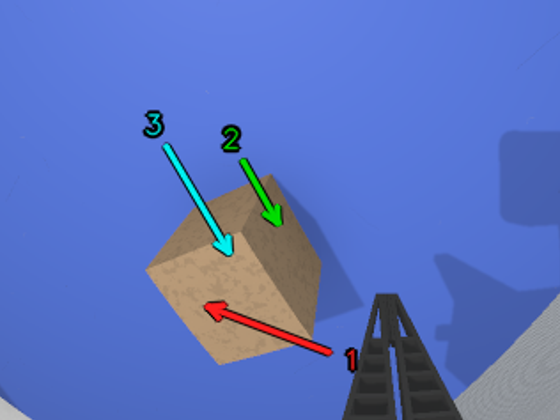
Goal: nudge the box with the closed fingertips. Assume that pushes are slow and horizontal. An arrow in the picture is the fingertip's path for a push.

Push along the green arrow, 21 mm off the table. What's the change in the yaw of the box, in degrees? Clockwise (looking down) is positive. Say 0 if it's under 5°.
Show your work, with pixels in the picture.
The push goes from (243, 161) to (278, 223).
In the picture, it goes mostly down.
The center of mass is at (243, 267). Projected to the push's height, it's at (249, 254).
The push's line passes right of the center of mass.
Pushing down, right of the center of mass, turns it clockwise.
Answer: 24
